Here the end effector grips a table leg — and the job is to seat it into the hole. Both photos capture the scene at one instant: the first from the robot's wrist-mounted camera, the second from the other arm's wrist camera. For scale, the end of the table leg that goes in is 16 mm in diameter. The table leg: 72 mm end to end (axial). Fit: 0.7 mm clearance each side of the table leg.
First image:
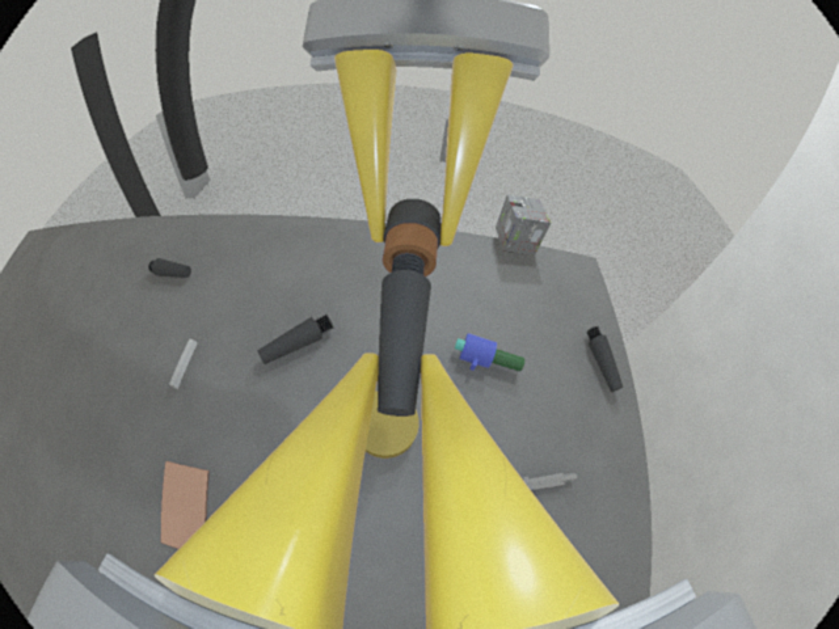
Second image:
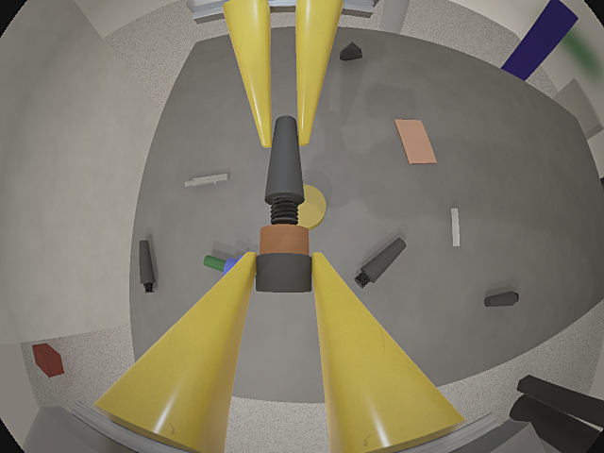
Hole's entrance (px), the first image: (409, 263)
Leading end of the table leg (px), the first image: (408, 263)
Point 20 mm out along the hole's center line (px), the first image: (405, 295)
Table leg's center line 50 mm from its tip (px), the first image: (400, 359)
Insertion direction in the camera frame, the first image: [0.06, -0.86, 0.50]
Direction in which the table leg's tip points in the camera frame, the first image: [0.04, -0.86, 0.51]
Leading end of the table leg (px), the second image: (284, 223)
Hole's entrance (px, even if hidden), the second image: (284, 230)
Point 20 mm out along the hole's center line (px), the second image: (285, 197)
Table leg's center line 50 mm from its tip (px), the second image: (285, 147)
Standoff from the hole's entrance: 3.1 mm
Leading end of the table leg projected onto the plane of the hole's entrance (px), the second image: (284, 229)
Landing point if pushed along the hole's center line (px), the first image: (409, 258)

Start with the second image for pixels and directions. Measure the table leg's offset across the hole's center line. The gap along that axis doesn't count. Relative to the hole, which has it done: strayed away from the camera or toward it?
toward

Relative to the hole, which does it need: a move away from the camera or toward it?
away

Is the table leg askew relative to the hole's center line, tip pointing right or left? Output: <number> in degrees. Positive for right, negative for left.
1

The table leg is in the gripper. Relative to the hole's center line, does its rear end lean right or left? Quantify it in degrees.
Left, 1 degree
